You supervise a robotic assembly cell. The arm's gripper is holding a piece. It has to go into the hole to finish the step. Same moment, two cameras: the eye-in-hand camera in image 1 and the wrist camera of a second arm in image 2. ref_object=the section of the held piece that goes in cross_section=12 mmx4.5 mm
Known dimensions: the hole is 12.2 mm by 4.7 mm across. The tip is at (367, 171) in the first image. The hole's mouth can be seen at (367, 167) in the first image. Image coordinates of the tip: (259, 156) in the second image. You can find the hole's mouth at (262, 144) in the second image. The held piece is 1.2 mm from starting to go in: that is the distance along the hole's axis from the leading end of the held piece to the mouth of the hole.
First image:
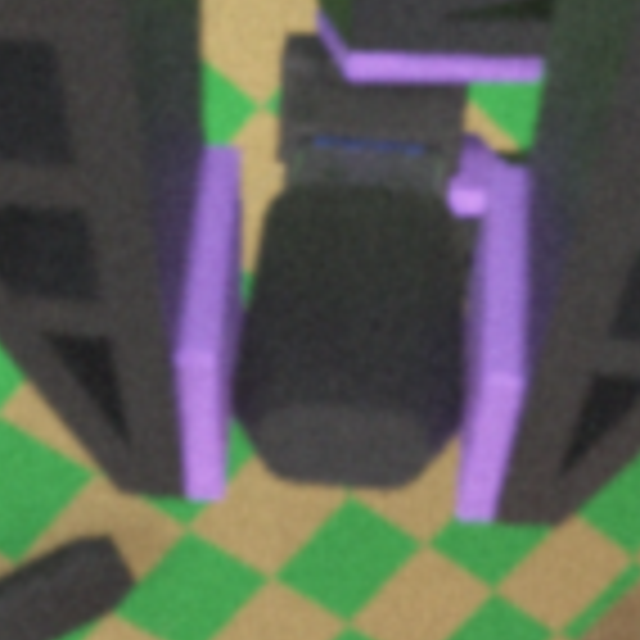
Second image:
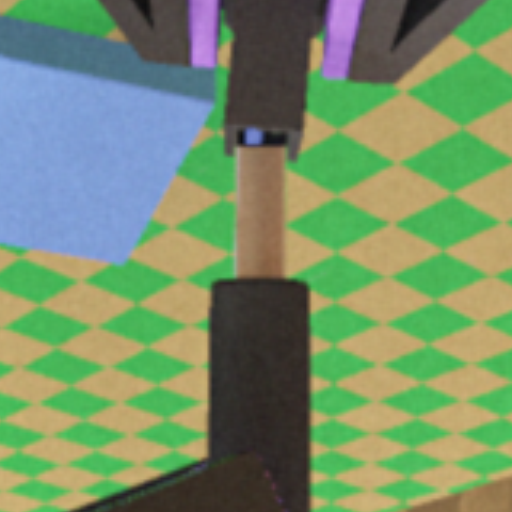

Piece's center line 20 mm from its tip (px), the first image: (357, 280)
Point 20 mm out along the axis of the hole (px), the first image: (361, 255)
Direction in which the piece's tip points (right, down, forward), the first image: [0.07, -0.58, 0.81]
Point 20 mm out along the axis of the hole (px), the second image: (241, 360)
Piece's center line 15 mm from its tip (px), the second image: (259, 318)
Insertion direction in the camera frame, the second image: [0.10, -0.96, 0.26]
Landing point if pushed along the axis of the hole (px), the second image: (260, 144)
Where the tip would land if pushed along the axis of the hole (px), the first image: (367, 166)

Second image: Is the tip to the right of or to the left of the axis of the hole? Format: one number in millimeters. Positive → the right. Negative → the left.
-0.1

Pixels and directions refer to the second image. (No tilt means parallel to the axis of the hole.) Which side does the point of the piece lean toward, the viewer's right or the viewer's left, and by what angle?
The viewer's left, 5°

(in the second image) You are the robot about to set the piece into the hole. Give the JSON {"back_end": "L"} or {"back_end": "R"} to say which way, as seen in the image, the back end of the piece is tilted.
{"back_end": "R"}

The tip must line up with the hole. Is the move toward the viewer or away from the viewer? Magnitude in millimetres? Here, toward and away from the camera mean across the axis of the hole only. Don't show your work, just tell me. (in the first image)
0.1 mm away
